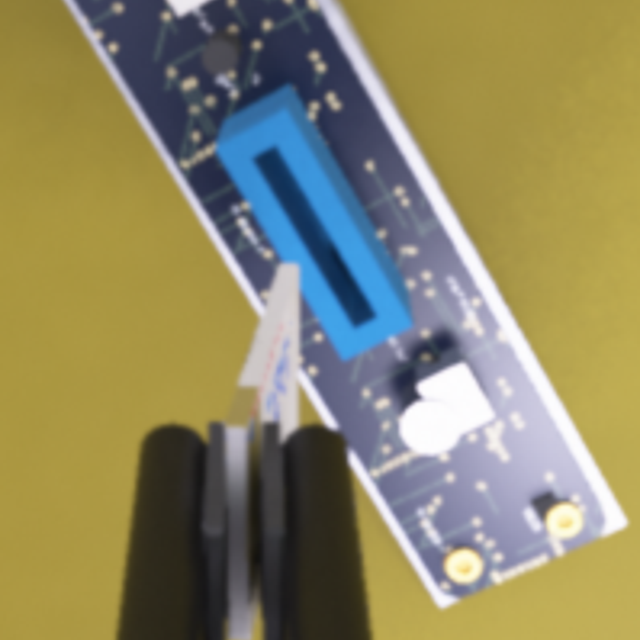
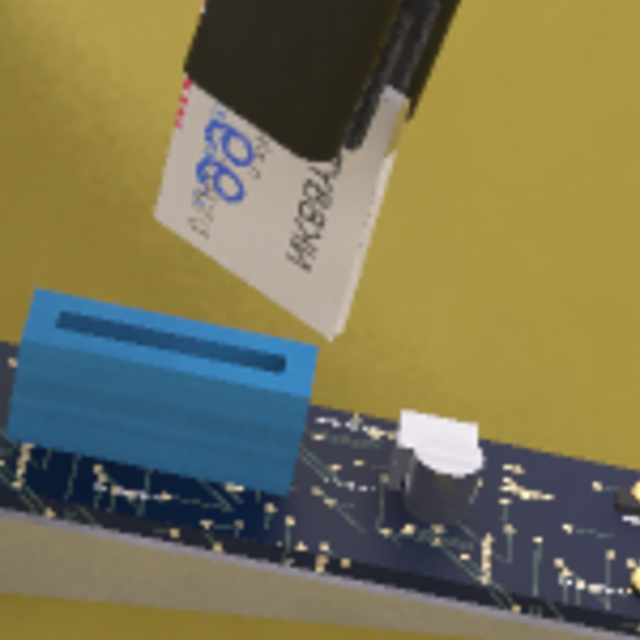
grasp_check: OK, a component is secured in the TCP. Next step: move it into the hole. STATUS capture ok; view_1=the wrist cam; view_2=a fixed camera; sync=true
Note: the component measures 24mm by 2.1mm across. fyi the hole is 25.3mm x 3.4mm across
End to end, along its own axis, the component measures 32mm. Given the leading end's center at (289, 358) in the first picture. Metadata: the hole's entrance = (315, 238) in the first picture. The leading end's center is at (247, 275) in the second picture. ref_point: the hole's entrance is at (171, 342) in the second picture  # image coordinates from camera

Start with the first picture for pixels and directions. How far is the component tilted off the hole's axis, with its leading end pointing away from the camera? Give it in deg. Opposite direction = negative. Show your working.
Leading end at (289, 358)
30 mm back along its center line: (241, 524)
If it were straight, that would be at (277, 498)
The difference has a component of 31.5 px further from the camera
At about 9.65 px/mm, that's 31.5 / 9.65 = 3.3 mm
Its tail end leans asin(3.3 / 30) = 6° that way, so its leading end points nearer to the camera
Answer: -6
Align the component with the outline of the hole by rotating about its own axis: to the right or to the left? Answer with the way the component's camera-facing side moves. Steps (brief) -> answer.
Across its leading end, its midline runs from (280, 357) to (298, 359)
Matched to the hole, that would run from (281, 362) to (297, 355)
So it's rolled about 31° to the right
Answer: left
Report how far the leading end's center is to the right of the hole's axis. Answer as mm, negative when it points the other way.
-2.1
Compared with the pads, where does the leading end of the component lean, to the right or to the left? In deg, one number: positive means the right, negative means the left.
10
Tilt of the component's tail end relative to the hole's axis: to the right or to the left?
left
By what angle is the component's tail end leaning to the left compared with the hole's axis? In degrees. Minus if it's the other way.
6
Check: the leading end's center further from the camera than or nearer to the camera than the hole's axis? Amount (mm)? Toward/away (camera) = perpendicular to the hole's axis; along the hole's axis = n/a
further, 9.2 mm
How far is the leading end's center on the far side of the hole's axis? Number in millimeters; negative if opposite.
9.2
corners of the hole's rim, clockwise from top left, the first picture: (251, 158), (275, 144), (378, 316), (353, 329)
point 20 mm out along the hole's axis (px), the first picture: (312, 300)
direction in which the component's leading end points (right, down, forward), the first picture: [0.18, -0.40, 0.90]
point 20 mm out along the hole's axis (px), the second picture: (201, 189)
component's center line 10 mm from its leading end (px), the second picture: (265, 205)
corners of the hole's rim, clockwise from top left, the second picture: (59, 310), (287, 356), (284, 374), (55, 327)
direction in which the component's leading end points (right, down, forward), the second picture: [-0.19, 0.66, 0.72]
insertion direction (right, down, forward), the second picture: [-0.17, 0.77, 0.62]
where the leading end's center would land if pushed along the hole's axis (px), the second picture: (223, 390)
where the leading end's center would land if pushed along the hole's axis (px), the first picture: (293, 307)
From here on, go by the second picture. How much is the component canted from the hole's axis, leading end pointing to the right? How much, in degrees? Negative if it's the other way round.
-2
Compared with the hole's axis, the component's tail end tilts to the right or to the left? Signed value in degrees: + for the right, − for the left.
2
